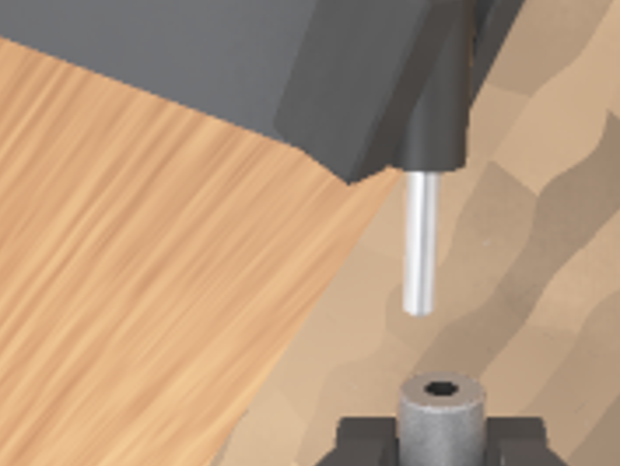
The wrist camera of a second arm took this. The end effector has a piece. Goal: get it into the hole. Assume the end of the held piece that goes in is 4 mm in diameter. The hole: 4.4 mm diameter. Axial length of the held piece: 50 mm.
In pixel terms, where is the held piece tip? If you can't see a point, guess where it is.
(418, 312)
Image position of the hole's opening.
(441, 388)
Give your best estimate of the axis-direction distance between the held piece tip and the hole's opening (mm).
10.2
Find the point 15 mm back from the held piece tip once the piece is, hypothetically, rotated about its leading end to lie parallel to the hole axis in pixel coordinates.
(417, 188)
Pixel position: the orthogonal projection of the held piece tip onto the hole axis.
(442, 313)
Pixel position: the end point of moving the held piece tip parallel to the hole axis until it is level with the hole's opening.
(419, 387)
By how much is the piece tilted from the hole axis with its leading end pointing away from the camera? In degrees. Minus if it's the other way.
-1
